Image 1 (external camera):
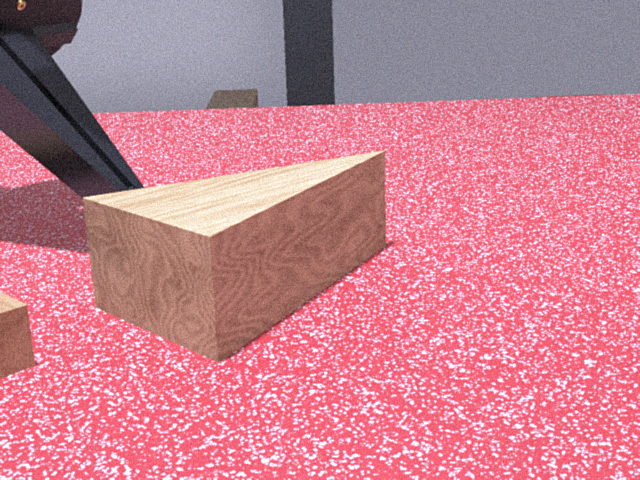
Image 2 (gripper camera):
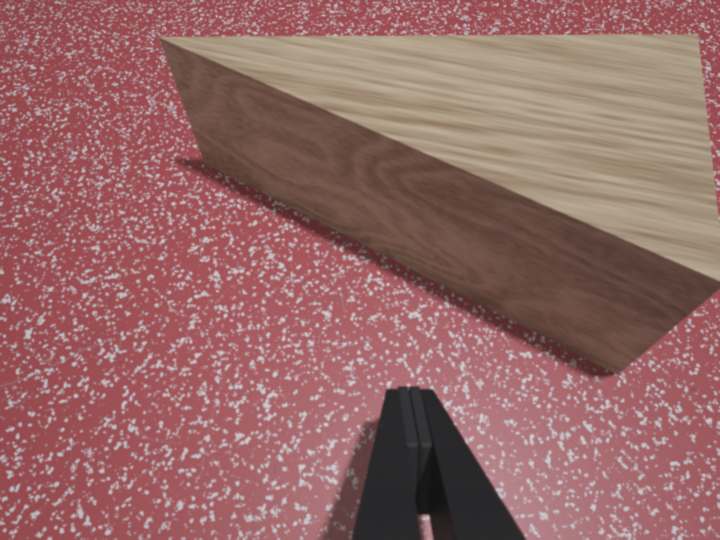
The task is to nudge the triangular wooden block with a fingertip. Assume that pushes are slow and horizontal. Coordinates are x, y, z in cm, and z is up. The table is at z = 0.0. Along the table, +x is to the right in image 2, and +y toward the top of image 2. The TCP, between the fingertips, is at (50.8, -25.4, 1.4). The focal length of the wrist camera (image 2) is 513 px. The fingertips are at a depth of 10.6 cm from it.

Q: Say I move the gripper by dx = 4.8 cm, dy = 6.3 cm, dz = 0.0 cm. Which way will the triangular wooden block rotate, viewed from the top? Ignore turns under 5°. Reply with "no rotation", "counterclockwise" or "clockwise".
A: counterclockwise

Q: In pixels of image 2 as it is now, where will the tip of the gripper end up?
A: (572, 185)

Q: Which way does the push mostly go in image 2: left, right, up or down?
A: up

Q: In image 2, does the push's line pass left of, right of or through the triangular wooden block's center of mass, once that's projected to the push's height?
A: Right of it

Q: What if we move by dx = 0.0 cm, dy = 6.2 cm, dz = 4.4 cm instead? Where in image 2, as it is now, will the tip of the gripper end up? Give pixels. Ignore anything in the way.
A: (409, 41)
